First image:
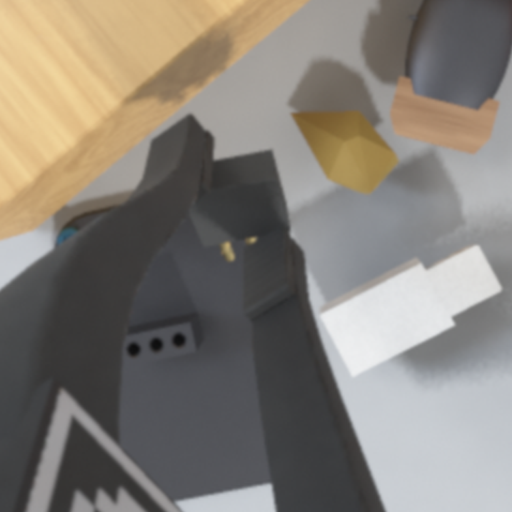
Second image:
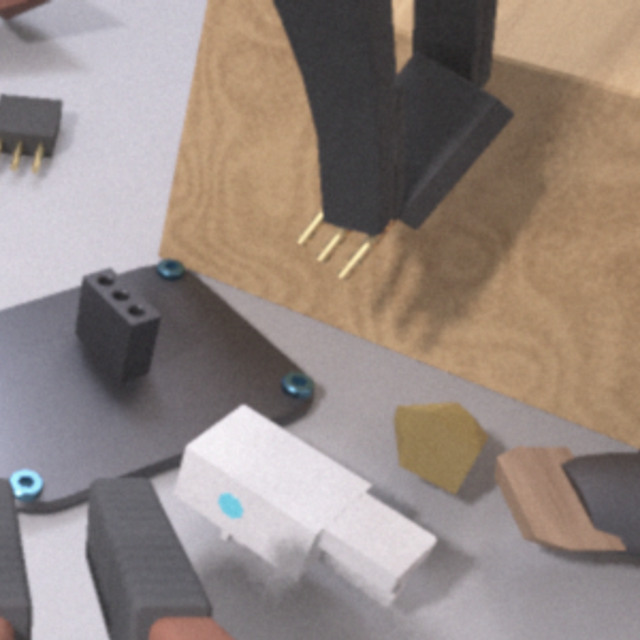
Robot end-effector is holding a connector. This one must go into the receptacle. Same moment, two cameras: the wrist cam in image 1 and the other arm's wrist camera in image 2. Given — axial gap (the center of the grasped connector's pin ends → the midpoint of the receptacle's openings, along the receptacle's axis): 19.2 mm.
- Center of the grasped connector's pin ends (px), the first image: (255, 252)
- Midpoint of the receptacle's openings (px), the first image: (156, 344)
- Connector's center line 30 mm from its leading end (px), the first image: (227, 173)
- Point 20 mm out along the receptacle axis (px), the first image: (138, 365)
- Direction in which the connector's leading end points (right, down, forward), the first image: [0.19, 0.54, 0.82]
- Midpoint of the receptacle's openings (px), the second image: (121, 295)
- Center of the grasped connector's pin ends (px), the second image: (320, 260)
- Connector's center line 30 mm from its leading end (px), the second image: (462, 84)
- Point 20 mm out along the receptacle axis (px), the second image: (137, 197)
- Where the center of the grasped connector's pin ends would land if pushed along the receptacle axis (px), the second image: (288, 355)
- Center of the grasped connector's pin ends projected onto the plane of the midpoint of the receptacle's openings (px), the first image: (261, 242)
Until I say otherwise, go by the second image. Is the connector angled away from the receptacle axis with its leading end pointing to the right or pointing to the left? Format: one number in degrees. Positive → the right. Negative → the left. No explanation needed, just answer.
-24
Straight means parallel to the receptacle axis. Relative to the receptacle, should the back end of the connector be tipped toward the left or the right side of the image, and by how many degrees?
Toward the left side, 24 degrees
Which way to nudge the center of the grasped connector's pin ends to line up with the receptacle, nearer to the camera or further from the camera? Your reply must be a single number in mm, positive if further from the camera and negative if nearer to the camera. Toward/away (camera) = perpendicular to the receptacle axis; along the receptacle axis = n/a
7.7
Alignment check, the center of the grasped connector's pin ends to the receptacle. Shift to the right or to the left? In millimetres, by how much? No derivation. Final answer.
Left, 30.9 mm
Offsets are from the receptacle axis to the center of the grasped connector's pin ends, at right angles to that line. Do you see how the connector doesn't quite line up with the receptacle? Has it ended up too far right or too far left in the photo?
It's ended up too far right.
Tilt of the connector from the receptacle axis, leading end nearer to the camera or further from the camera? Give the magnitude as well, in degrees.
Nearer, 23°
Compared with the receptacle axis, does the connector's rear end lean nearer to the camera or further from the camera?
Further
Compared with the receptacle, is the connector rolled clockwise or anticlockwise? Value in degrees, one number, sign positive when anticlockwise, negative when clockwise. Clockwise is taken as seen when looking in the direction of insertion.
-2
